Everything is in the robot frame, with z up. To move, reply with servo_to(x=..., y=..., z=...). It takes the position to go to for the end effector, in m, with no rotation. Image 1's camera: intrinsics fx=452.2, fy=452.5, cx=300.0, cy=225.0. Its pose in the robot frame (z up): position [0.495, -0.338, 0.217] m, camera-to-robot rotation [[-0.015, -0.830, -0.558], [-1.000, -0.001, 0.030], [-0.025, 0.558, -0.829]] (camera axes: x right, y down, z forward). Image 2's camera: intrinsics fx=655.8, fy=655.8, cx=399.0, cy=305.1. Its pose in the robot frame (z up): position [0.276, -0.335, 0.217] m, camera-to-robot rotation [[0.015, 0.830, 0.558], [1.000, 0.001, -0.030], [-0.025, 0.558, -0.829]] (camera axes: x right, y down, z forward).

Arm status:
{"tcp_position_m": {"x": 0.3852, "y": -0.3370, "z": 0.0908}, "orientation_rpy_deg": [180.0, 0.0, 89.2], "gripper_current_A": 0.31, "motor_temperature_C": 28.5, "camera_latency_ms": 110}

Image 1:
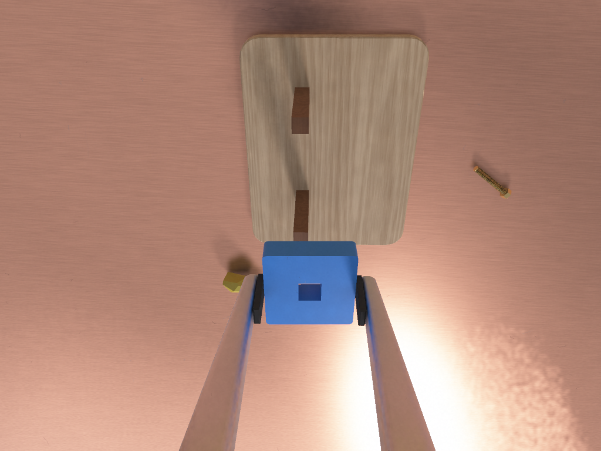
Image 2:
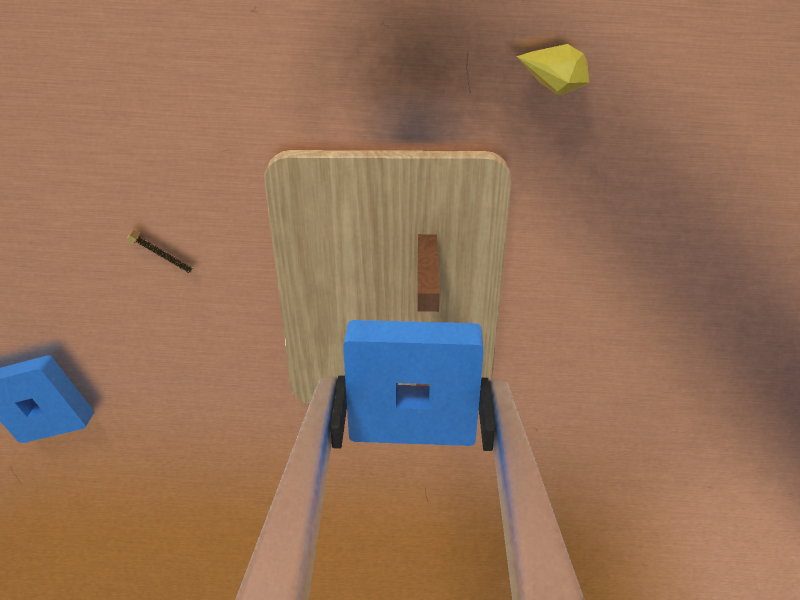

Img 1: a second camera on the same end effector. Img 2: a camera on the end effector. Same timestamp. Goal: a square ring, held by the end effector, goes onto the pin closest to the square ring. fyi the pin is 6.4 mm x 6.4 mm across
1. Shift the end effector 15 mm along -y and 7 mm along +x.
servo_to(x=0.3922, y=-0.3520, z=0.0908)
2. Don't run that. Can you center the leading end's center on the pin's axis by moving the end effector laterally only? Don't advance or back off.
servo_to(x=0.3823, y=-0.3329, z=0.0908)
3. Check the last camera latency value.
110 ms
